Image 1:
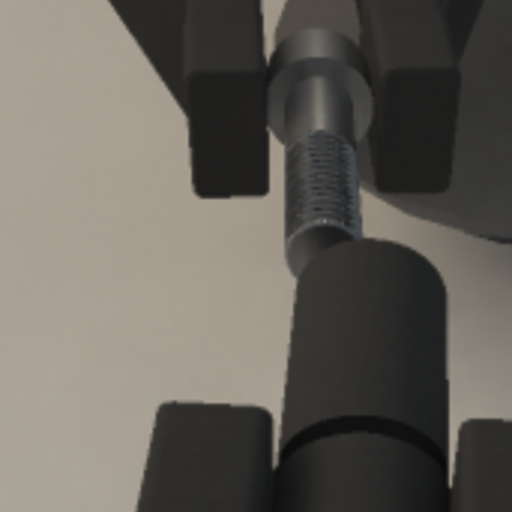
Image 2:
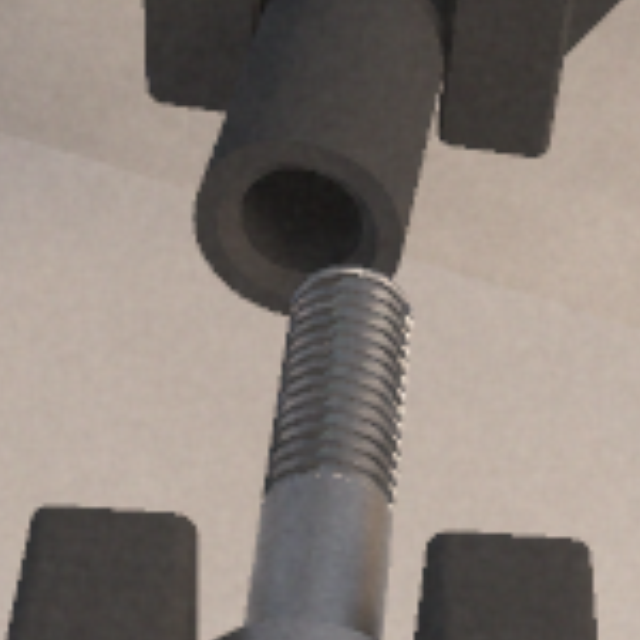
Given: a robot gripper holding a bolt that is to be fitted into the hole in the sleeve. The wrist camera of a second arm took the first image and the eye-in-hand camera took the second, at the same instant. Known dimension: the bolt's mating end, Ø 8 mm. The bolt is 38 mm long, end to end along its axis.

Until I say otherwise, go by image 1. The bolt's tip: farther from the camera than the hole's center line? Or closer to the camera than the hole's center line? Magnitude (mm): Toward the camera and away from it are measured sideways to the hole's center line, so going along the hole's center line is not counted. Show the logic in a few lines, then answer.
Image 1: leading end at (324,257), hole at (371,299)
Image 2: leading end at (351,309), hole at (297,233)
Let g be the gap along the axis, d the offset away from image 1's camera, and s the offset to the right in image 1
s ≈ -4.7 mm
In image 1 it looks 3.8 mm out along the axis: 0.65 g - 0.76 d - 0.02 s = 3.8
In image 2 it looks 3.5 mm out along the axis: 0.61 g + 0.78 d + 0.18 s = 3.5
Solving: g = 6.4 mm, d = 0.6 mm
Answer: Farther, 0.6 mm
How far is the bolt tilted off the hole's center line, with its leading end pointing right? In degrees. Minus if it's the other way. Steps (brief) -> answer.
Leading end at (324,257)
30 mm back along its center line: (318,107)
If it were straight, that would be at (339,88)
The difference has a component of 19.7 px left
At about 8.83 px/mm, that's 19.7 / 8.83 = 2.2 mm
Its back end leans asin(2.2 / 30) = 4° that way, so its leading end points right
Answer: +4
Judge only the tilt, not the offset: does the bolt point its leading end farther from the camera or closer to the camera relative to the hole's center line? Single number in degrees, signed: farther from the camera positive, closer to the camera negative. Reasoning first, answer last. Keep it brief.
Leading end at (324,257)
30 mm back along its center line: (318,107)
If it were straight, that would be at (339,88)
The difference has a component of 19.3 px farther from the camera
At about 7.84 px/mm, that's 19.3 / 7.84 = 2.5 mm
Its back end leans asin(2.5 / 30) = 5° that way, so its leading end points closer to the camera
Answer: -5
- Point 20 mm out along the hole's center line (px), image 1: (377,173)
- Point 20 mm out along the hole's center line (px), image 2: (238,434)
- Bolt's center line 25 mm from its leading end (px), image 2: (314,620)
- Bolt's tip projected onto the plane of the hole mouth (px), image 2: (366,249)
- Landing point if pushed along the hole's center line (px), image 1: (320,301)
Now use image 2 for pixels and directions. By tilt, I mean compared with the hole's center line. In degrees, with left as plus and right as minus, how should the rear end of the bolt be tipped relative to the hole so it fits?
+5°
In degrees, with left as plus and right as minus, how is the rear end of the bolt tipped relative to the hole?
-5°
